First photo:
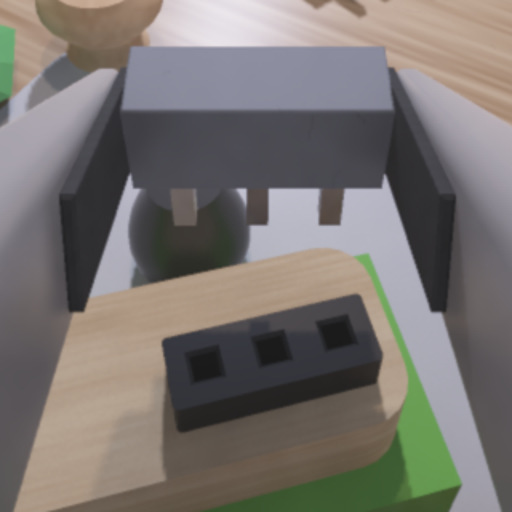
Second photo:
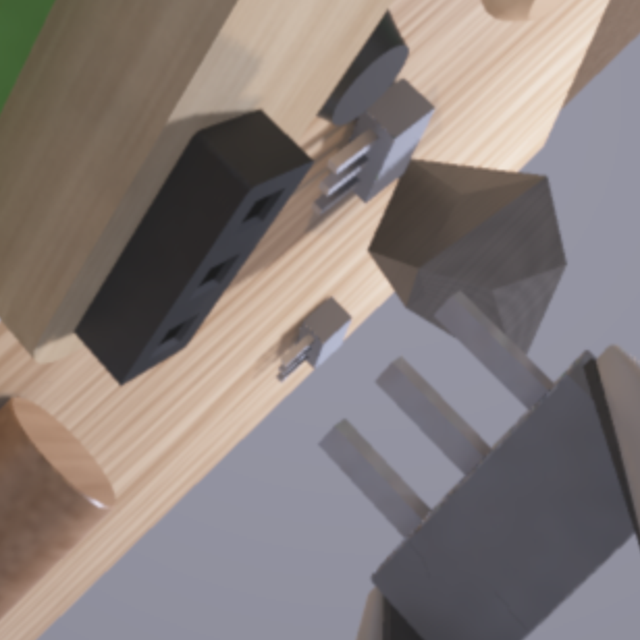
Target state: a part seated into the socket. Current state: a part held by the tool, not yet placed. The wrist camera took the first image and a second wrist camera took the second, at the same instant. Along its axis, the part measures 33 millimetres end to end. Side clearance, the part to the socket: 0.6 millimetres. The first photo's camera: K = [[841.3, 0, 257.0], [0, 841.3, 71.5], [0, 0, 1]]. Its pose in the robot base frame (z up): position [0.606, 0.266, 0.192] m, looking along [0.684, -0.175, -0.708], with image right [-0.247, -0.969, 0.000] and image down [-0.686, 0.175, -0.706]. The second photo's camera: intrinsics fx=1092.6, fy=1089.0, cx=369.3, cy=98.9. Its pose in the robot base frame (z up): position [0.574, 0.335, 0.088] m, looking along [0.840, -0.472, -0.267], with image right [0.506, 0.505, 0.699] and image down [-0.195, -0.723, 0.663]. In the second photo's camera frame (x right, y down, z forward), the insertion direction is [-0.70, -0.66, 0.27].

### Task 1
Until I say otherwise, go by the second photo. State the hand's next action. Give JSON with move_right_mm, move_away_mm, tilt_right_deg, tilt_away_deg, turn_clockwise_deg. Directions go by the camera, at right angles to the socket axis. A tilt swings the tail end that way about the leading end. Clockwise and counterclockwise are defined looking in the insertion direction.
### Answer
{"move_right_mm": -7.7, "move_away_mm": -10.0, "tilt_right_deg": 0, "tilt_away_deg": 0, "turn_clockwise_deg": -14}
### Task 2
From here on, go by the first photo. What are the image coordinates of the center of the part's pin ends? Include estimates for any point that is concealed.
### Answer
(257,216)
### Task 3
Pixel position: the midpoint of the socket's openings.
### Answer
(271,348)
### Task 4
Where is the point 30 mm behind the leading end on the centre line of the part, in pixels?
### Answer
(257,94)
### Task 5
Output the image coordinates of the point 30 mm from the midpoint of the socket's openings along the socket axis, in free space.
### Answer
(274,254)
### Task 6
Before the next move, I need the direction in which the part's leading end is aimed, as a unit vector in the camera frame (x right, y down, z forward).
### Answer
[0.00, 0.71, 0.71]
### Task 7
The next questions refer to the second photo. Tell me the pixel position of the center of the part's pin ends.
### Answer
(387,368)
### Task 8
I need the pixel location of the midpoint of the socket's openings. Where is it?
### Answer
(215,276)
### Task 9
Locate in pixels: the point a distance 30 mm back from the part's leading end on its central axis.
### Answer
(561,547)
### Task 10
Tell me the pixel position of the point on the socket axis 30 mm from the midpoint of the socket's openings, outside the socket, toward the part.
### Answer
(385,457)
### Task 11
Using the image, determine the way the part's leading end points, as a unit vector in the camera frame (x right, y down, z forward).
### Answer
[-0.70, -0.66, 0.27]
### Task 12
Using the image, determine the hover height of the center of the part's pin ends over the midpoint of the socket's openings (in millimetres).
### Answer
22 mm
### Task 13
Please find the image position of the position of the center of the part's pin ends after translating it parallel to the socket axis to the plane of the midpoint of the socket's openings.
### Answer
(271,248)
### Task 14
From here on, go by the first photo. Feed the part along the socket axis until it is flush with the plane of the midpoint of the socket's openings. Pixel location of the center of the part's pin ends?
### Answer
(257,286)
